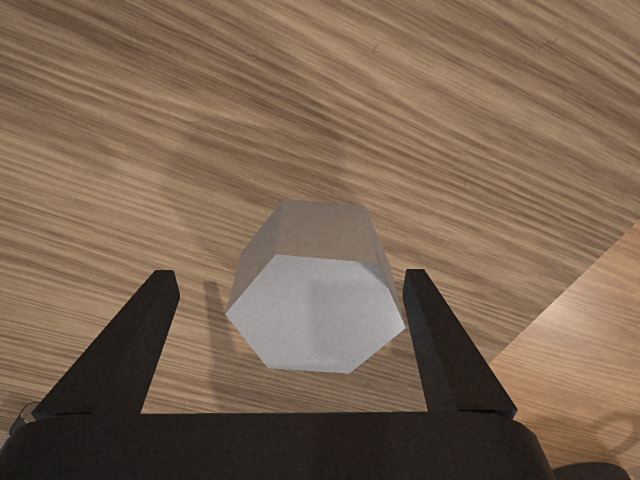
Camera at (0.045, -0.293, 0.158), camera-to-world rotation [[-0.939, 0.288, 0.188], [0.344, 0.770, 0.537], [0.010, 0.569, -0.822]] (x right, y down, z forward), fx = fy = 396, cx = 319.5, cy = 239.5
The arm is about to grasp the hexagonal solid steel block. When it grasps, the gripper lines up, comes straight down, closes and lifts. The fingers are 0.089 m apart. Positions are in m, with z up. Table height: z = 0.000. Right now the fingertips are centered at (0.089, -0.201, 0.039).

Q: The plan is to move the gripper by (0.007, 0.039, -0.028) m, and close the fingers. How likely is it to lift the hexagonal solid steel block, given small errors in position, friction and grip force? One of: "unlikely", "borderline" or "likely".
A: unlikely
